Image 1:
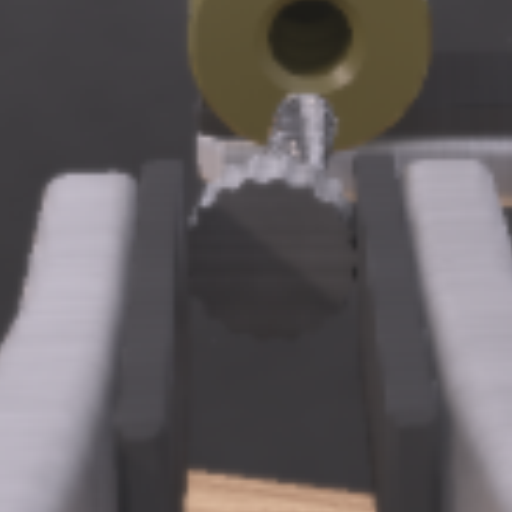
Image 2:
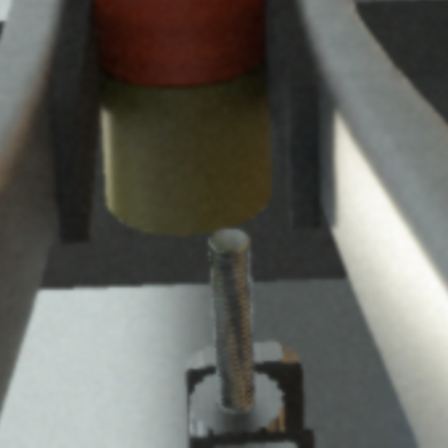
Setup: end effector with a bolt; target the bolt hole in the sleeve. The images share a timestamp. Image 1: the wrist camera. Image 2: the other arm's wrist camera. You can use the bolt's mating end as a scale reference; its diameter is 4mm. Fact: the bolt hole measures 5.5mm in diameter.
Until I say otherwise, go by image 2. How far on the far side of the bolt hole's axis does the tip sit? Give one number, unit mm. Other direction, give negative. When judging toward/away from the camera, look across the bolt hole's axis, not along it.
0.6

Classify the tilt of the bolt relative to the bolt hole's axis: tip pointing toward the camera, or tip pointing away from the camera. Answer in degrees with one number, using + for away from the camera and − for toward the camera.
-6.5

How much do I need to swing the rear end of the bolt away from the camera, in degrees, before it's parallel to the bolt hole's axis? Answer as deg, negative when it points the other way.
-6.5

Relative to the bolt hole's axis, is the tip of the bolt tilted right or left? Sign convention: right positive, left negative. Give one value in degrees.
-0.1
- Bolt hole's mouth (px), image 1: [310, 42]
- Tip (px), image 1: [305, 121]
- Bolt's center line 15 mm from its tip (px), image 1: [282, 210]
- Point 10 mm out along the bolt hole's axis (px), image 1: [315, 91]
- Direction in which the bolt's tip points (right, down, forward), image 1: [0.05, -0.25, 0.97]
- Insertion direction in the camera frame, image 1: [-0.06, -0.24, 0.97]
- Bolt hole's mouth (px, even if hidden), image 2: [189, 197]
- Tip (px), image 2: [229, 239]
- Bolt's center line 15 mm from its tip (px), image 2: [234, 369]
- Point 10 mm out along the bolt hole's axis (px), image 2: [194, 293]
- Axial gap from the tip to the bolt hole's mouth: 4.9 mm
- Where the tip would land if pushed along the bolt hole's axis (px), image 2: [227, 192]
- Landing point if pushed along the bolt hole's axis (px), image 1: [303, 96]

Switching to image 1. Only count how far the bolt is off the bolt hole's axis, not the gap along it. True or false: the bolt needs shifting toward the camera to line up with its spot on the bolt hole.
True

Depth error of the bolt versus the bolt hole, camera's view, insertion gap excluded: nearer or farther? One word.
farther
